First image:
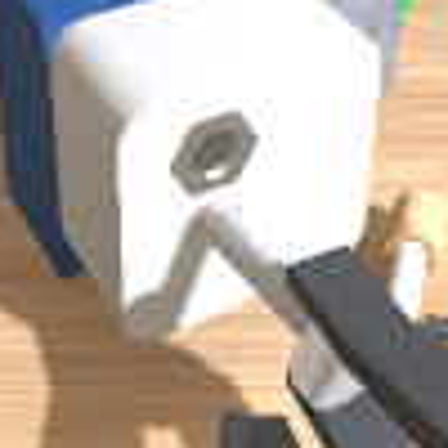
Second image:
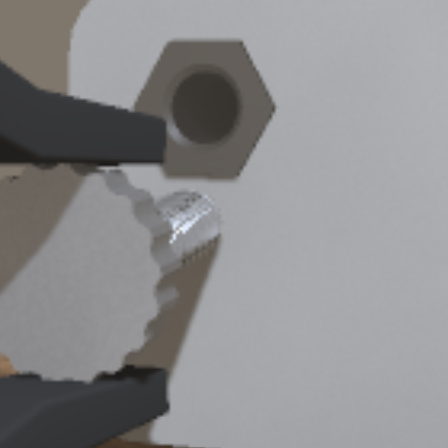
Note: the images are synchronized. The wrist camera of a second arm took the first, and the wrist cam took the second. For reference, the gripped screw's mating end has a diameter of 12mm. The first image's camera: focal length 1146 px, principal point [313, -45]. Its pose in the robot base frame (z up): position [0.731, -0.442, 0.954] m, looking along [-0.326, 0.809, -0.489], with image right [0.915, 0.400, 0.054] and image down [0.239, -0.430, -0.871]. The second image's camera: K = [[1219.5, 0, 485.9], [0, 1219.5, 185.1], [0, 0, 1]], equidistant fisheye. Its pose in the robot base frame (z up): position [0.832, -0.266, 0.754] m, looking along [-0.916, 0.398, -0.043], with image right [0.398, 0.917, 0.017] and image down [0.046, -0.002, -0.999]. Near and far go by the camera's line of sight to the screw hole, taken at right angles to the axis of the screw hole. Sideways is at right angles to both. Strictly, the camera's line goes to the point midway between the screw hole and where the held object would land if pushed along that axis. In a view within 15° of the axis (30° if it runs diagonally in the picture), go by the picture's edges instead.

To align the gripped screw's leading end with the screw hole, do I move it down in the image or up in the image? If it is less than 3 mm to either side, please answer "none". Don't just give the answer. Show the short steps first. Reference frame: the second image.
Tip at [190, 223], screw hole at [201, 107]
Gap along the axis ≈ 2.4 mm
Pushed straight in, it lands at [195, 222]
Its miss has a component of 114.2 px down in the image
Scale that way ≈ 5.75 px/mm
Offset = 114.2 / 5.75 = 19.9 mm
Answer: Up
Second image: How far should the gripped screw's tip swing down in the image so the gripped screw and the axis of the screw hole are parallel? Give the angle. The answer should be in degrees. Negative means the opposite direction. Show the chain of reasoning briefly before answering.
Tip at [190, 223]
50 mm back along its center line: [79, 266]
If it were straight, that would be at [43, 248]
The difference has a component of 19.6 px down in the image
At about 7.44 px/mm, that's 19.6 / 7.44 = 2.6 mm
Its rear end leans asin(2.6 / 50) = 3° that way, so its tip points up in the image
Answer: +3
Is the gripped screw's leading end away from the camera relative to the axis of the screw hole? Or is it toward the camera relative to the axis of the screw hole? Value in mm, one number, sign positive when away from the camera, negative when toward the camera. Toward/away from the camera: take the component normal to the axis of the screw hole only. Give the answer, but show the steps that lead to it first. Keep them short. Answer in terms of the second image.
The second image: tip at [190, 223], screw hole at [201, 107]
The first image: tip at [216, 218], screw hole at [216, 154]
Let g be the gap along the axis, d the offset away from the second image's camera, and s the offset downward in the second image
s ≈ 19.9 mm
In the second image it looks 1.0 mm out along the axis: 0.4 g + 0.91 d - 0.11 s = 1.0
In the first image it looks 13.0 mm out along the axis: 0.74 g - 0.3 d + 0.6 s = 13.0
Solving: g = 2.4 mm, d = 2.4 mm
Answer: +2.4
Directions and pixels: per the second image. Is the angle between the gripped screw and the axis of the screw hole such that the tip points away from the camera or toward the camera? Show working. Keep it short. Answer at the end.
If it were straight, the gripped screw would be seen about 24° from end-on
It's seen about 19° from end-on
Its rear end leans 24 - 19 = 5° toward the camera, so its tip points away from the camera
Answer: Away
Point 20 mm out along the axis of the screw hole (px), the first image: [254, 199]
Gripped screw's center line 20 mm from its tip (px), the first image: [260, 263]
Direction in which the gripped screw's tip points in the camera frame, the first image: [-0.63, -0.45, 0.64]
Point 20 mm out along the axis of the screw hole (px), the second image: [152, 104]
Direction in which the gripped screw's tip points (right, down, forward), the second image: [0.06, -0.09, 0.99]
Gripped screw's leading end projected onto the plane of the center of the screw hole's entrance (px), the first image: [212, 213]
